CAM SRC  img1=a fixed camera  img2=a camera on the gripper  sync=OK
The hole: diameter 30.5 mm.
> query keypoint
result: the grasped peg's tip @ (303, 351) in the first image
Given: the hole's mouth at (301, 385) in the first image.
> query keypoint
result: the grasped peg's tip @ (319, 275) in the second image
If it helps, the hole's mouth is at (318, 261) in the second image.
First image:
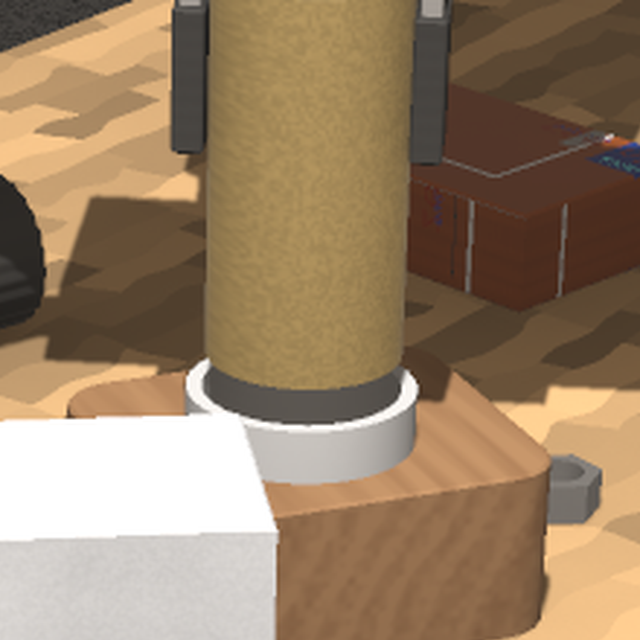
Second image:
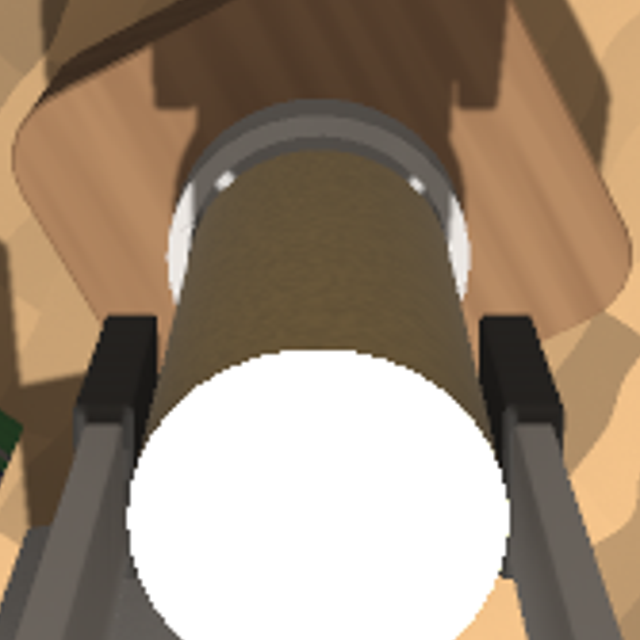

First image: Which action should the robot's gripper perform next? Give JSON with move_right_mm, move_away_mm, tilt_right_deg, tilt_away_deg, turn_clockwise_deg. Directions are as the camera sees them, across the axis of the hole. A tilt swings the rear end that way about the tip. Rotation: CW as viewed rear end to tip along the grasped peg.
{"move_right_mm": -0.2, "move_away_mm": -0.2, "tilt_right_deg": 0, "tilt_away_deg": 0, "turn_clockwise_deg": 0}
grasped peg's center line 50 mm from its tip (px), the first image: (312, 23)
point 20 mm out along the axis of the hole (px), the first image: (305, 259)
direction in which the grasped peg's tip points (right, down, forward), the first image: [-0.02, 0.84, 0.55]
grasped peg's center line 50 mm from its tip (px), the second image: (318, 479)
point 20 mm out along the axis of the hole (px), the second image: (318, 324)
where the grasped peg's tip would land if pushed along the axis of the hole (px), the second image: (319, 259)
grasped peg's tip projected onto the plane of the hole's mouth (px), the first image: (302, 385)
